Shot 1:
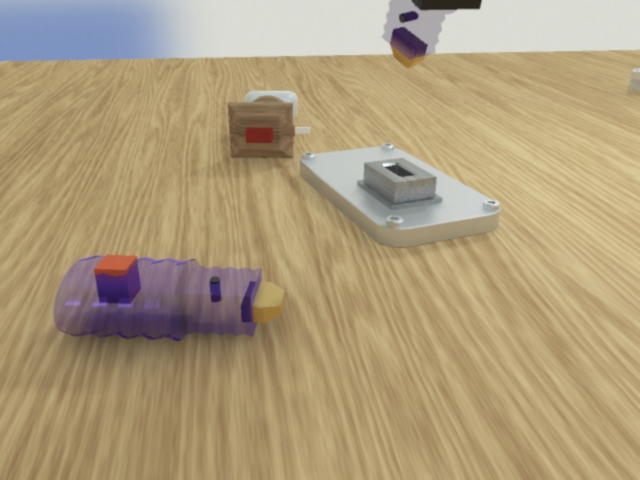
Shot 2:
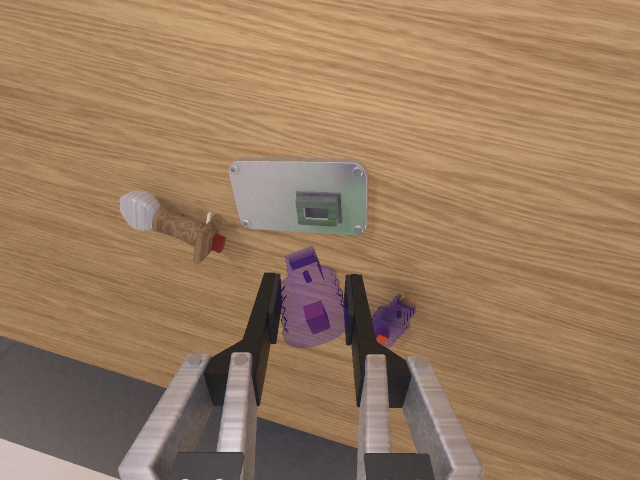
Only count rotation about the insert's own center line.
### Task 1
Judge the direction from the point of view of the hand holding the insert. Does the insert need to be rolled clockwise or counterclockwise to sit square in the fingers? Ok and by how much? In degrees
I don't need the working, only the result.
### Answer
19° clockwise
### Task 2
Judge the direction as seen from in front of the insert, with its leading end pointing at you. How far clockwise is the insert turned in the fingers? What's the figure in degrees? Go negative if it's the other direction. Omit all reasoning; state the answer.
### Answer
+19
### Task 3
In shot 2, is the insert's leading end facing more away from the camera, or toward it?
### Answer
Away
